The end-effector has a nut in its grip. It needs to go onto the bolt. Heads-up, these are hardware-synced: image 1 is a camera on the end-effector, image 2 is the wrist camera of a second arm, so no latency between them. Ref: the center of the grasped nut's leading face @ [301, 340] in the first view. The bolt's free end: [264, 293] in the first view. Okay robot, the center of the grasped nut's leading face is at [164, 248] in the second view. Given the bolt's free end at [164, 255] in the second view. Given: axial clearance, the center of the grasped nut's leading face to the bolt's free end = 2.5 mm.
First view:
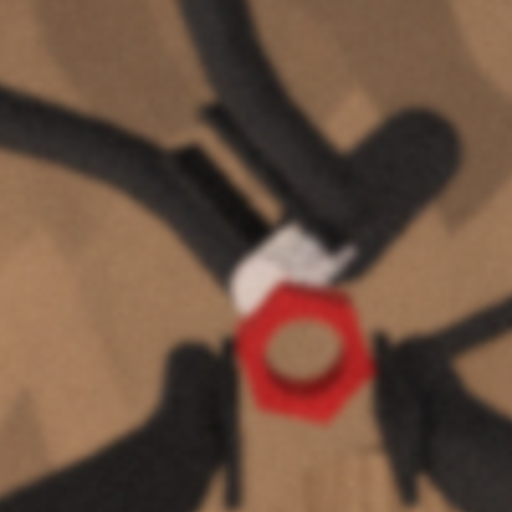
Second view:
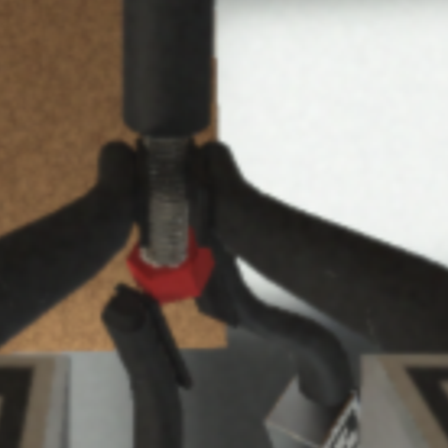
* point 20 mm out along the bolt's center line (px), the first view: [195, 357]
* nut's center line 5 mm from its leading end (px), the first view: [304, 354]
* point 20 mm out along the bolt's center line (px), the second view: [162, 355]
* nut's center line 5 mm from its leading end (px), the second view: [172, 267]
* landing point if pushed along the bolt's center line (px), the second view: [164, 235]
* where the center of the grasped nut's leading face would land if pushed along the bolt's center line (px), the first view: [308, 332]
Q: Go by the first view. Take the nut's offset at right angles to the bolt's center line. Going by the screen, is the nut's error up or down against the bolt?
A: The error is down on the screen.
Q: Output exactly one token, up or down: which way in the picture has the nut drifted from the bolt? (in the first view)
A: down
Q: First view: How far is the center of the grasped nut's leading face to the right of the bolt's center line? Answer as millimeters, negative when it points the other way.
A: +5.2
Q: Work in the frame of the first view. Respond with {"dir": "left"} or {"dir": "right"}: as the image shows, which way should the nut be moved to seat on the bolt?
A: {"dir": "left"}
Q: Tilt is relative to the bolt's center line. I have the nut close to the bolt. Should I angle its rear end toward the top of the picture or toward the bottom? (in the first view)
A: Bottom
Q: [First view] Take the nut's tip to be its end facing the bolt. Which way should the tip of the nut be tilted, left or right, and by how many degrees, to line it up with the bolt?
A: Right, 21 degrees
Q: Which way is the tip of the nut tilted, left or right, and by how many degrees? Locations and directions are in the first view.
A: Left, 21 degrees
